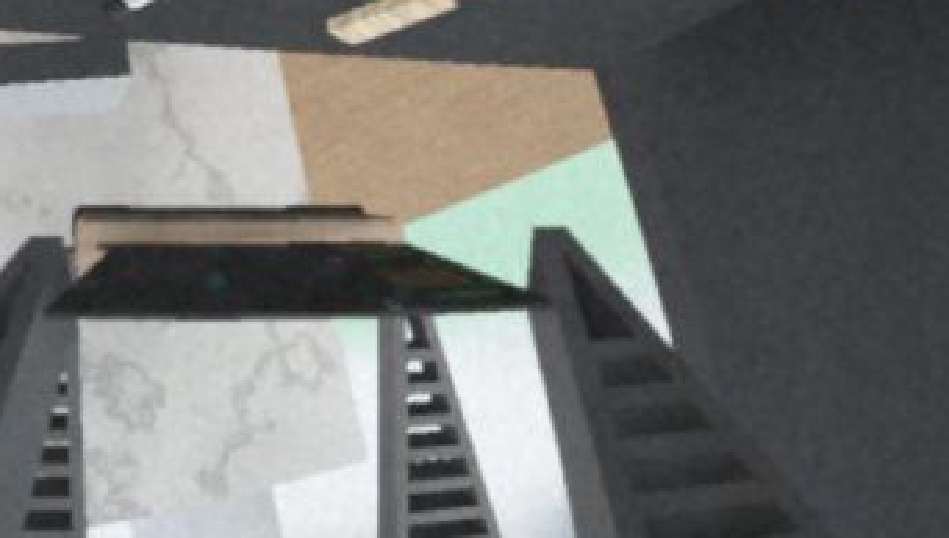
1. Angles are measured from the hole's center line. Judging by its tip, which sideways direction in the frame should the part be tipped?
Left
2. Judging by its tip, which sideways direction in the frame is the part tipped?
Right
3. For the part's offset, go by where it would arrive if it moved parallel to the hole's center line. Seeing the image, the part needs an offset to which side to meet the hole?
The left
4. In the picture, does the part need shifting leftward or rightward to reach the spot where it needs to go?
It needs shifting leftward.
